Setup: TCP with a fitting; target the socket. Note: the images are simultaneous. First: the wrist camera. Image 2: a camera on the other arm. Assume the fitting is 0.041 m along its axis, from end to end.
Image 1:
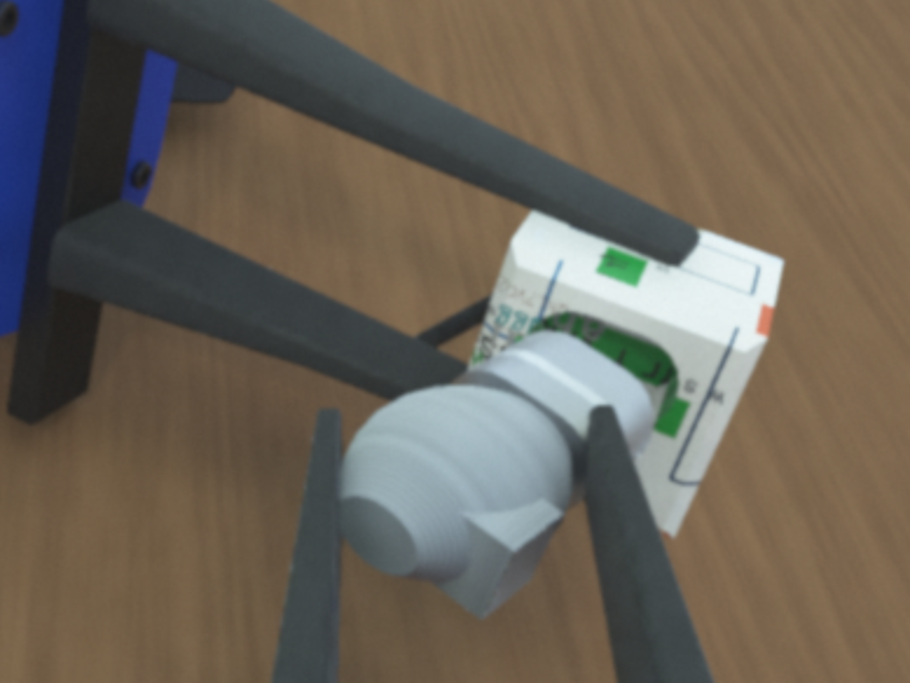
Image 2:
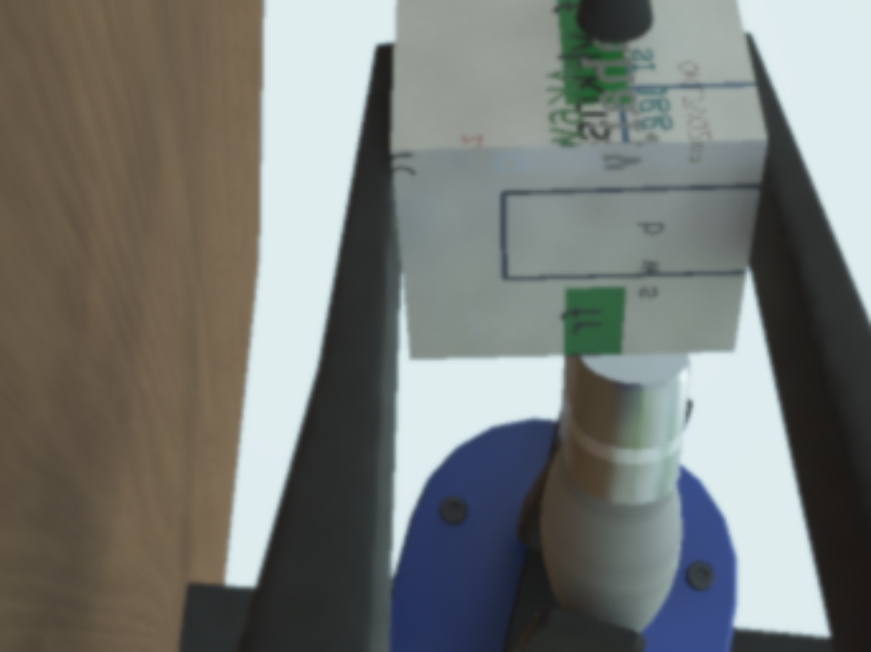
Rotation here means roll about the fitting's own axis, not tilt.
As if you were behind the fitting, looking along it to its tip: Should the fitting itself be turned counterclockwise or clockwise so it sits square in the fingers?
counterclockwise
